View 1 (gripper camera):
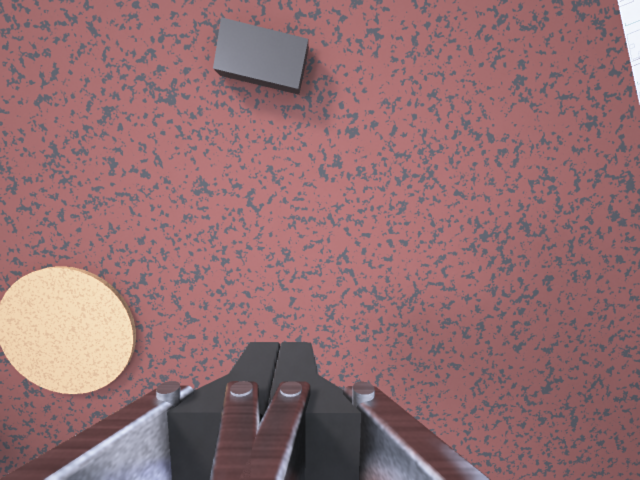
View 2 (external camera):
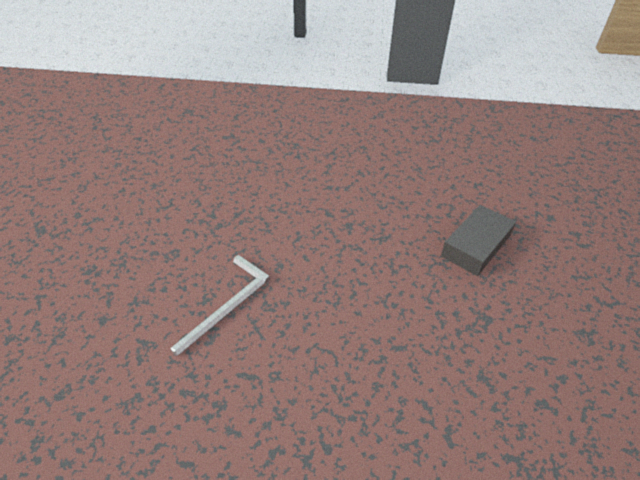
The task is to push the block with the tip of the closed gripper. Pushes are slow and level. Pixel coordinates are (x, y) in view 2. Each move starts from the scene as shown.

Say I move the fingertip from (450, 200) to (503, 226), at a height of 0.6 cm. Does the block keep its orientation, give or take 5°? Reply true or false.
false

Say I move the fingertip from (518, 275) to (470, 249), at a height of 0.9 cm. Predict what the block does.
It slides, and turns clockwise by about 40° (seen from above).

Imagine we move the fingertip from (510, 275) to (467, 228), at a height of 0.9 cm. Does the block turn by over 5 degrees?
Yes.

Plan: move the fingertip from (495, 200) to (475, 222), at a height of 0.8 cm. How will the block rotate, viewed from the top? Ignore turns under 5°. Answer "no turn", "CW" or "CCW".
CCW

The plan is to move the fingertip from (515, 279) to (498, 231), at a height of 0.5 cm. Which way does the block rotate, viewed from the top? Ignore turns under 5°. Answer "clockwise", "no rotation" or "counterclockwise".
counterclockwise

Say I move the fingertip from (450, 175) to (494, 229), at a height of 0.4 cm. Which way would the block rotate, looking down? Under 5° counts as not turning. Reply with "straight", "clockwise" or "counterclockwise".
clockwise
